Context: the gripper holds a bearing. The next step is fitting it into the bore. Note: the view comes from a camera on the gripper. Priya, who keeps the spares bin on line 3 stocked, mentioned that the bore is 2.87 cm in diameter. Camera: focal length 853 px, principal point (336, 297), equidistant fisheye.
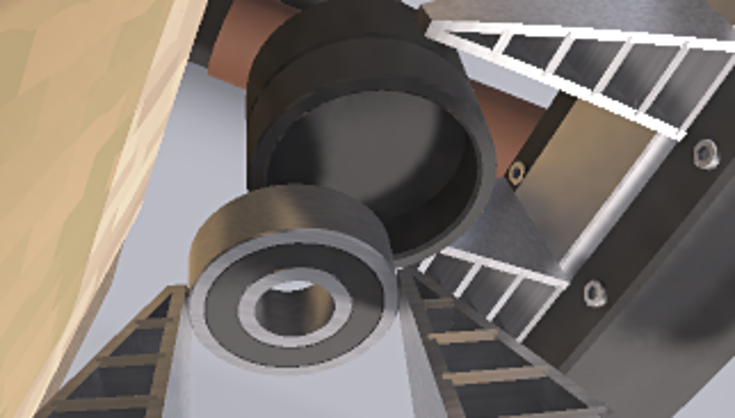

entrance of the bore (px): (373, 183)
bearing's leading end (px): (290, 263)
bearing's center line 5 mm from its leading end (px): (292, 290)
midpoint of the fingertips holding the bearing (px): (292, 289)
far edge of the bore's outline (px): (379, 260)
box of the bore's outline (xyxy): [266, 93, 477, 261]
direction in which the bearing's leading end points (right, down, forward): [-0.11, -0.72, 0.69]
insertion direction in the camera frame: [-0.09, -0.72, 0.69]
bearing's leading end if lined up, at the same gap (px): (378, 207)
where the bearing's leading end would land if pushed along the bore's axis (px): (288, 239)
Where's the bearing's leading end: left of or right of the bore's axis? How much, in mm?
13 mm left
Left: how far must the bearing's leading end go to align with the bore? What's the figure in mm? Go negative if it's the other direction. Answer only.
-13
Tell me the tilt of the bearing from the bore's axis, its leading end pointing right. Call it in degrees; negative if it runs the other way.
-1
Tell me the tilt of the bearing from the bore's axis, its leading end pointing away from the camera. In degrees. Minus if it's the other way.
-1
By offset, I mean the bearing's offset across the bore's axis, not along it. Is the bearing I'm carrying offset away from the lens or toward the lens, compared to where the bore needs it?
It's offset away from the lens.
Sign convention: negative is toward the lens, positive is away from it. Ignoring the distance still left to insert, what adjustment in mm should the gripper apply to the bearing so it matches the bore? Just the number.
-8
